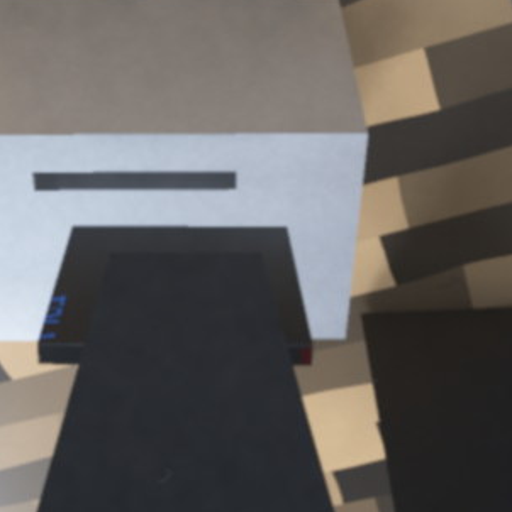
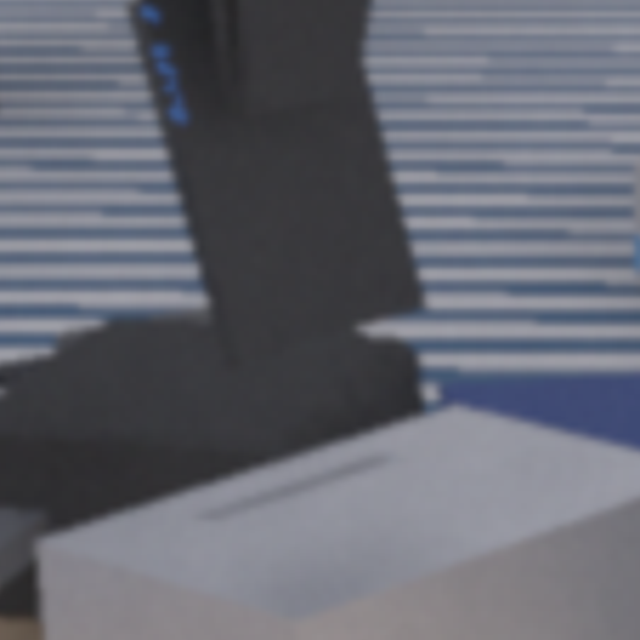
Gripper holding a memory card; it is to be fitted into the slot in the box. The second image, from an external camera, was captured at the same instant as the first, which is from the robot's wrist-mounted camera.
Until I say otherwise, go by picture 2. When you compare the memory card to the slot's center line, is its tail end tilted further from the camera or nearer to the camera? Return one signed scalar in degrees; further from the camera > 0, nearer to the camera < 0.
13
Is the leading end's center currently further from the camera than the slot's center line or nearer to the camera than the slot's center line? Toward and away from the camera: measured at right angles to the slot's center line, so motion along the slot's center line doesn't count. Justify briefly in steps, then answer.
Picture 2: leading end at [328, 337], slot at [301, 486]
Picture 1: leading end at [179, 234], slot at [134, 180]
Let g be the gap along the axis, d the offset away from picture 2's camera, and s the offset to the right in picture 2
s ≈ 3.2 mm
In picture 2 it looks 13.1 mm out along the axis: 0.95 g + 0.3 d = 13.1
In picture 1 it looks 5.6 mm out along the axis: 0.56 g - 0.64 d + 0.52 s = 5.6
Solving: g = 12.3 mm, d = 4.6 mm
=> Further
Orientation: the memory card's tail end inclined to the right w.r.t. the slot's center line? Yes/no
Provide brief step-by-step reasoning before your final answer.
Leading end at [328, 337]
20 mm back along its center line: [269, 114]
If it were straight, that would be at [317, 113]
The difference has a component of 48.4 px to the left
At about 11.27 px/mm, that's 48.4 / 11.27 = 4.3 mm
Its tail end leans asin(4.3 / 20) = 12° that way, so its leading end points to the right
=> No
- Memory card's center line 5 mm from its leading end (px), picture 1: [179, 249]
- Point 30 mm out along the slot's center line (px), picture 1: [125, 348]
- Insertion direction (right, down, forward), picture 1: [0.00, -0.65, 0.76]
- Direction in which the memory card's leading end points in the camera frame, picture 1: [0.01, -0.39, 0.92]
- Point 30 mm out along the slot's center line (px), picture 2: [283, 151]
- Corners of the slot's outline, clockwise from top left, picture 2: [192, 515], [385, 452], [405, 457], [212, 521]
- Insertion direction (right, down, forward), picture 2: [0.01, 0.89, 0.46]
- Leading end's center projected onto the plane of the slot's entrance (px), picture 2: [335, 469]
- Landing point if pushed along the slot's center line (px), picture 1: [180, 173]
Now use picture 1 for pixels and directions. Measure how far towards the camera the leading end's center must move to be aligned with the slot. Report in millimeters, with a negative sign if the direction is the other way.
-1.4
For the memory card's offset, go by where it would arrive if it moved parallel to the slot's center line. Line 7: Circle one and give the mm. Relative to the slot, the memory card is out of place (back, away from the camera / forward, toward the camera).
Forward, toward the camera, 1.4 mm
